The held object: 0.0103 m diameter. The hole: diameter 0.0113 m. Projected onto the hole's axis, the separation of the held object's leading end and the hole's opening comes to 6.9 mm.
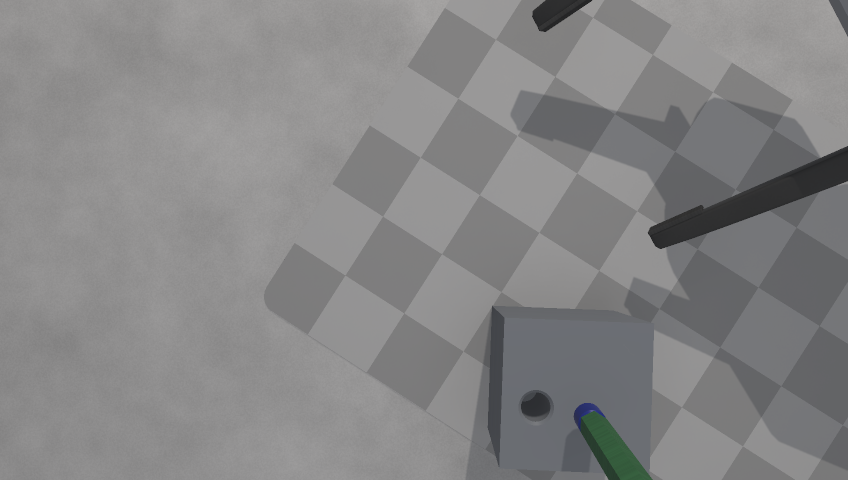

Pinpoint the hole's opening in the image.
[536, 407]

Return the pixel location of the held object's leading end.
[587, 415]

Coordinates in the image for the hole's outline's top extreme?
[536, 392]

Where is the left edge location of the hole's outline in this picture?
[521, 407]

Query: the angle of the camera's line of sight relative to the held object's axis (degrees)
21

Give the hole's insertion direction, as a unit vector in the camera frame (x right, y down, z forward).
[0.02, 0.02, 1.00]

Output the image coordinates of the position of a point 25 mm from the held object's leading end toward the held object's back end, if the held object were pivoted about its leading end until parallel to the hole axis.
[605, 435]

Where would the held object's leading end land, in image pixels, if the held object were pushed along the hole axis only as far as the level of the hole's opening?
[582, 410]

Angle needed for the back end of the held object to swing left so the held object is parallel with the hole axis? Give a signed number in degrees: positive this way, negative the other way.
-2

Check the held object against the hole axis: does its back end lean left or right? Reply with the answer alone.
left

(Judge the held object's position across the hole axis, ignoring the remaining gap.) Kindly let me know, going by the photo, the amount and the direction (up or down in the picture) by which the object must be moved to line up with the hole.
Up, 1.1 mm

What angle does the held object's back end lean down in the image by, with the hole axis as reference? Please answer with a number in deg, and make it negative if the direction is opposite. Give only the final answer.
3

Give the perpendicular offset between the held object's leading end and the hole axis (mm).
17.8
